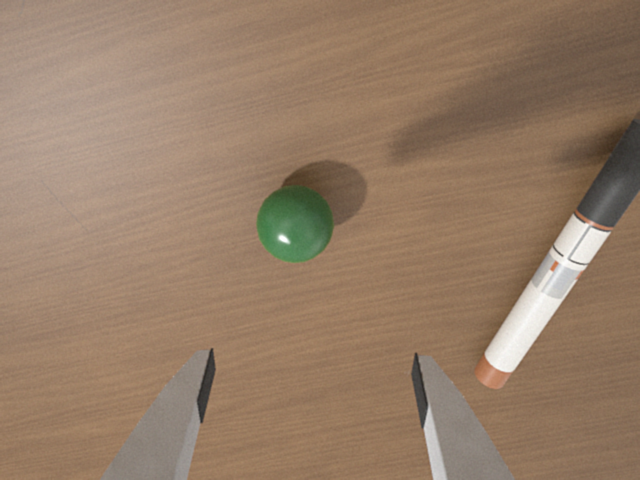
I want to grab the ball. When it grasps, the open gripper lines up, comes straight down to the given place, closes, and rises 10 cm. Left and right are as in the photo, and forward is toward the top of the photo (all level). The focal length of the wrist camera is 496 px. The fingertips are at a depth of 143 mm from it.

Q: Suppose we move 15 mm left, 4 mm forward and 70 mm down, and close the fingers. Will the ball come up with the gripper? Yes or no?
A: Yes

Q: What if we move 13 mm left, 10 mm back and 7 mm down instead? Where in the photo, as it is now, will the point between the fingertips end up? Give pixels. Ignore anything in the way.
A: (273, 366)

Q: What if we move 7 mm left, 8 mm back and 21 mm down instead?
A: (293, 331)
